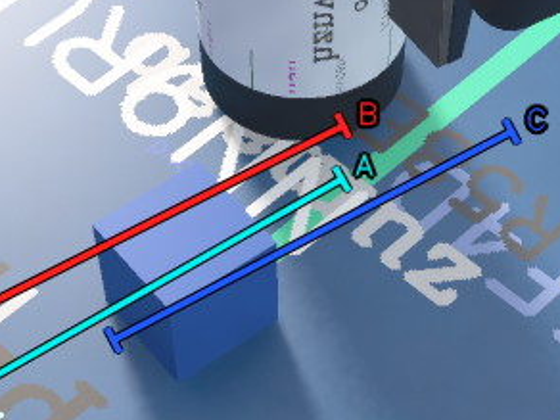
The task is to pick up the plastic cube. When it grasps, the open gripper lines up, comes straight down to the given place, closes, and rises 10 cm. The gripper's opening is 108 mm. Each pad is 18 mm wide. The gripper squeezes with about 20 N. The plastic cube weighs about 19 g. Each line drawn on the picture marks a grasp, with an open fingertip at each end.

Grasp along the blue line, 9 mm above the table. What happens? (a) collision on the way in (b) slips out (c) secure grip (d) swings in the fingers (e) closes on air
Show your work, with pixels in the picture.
Open fingertips: (113, 340) and (511, 131)
Way in: clear.
The fingers overlap it by 19 mm from their tips.
Width at the pads: 27 mm
Once gripped, the pads press on it head-on.
Weight: about 19 g
Center of mass: (188, 273), 3 mm horizontally from the middle of where it's gripped
The pads can hold that.
Answer: c
